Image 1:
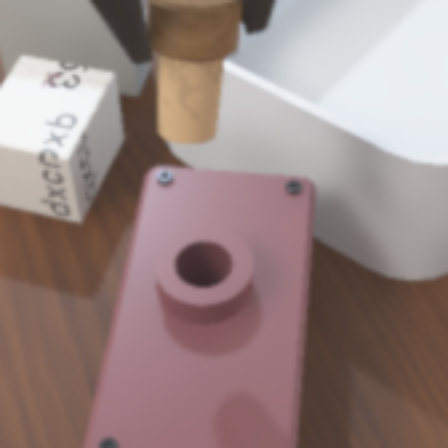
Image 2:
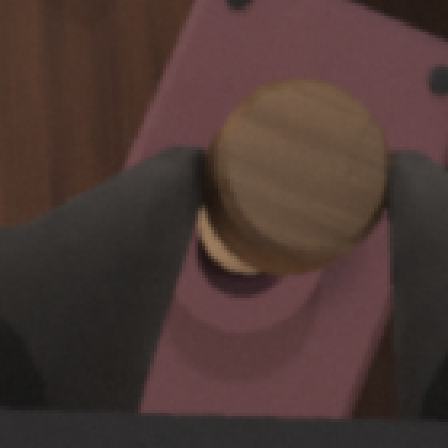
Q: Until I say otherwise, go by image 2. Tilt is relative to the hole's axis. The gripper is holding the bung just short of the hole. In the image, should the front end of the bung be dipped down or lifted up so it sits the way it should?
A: up
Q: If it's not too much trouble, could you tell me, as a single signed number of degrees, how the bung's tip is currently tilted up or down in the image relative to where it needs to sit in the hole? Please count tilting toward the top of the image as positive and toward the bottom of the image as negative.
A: -18°
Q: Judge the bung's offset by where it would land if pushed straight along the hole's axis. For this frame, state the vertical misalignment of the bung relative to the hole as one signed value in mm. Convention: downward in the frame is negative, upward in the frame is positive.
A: +8 mm
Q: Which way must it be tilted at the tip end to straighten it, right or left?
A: right
